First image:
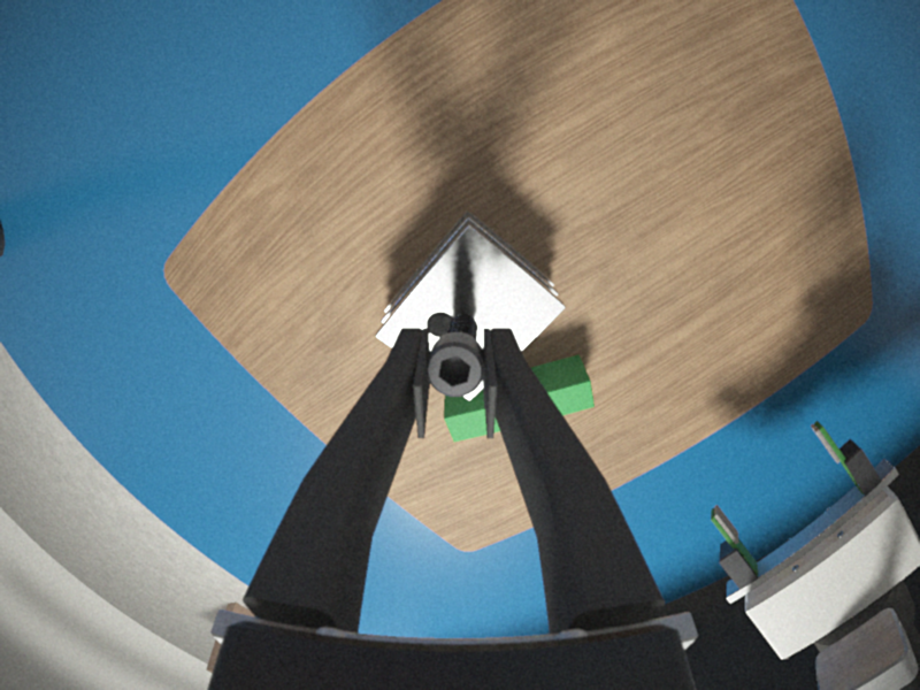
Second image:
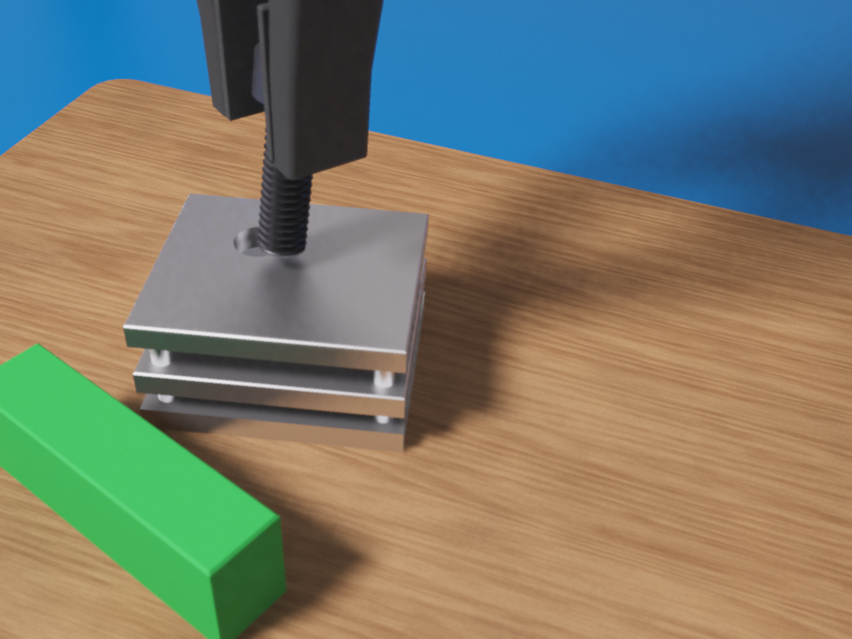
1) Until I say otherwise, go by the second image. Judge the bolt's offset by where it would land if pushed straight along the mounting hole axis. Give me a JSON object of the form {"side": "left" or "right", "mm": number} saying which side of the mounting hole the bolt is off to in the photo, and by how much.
{"side": "right", "mm": 5}
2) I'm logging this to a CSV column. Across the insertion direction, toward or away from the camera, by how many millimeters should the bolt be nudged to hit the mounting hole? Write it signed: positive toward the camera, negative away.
-8
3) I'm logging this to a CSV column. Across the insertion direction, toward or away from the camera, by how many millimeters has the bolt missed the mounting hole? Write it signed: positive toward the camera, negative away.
8
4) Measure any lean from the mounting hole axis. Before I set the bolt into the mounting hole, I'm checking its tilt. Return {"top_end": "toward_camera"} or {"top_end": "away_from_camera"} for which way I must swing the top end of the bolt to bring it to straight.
{"top_end": "toward_camera"}
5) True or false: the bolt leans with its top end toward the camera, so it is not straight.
False
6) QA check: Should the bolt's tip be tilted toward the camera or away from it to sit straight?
The tip should be tilted 8° away from the camera.
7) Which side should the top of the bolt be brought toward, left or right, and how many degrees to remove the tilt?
Left, 8°
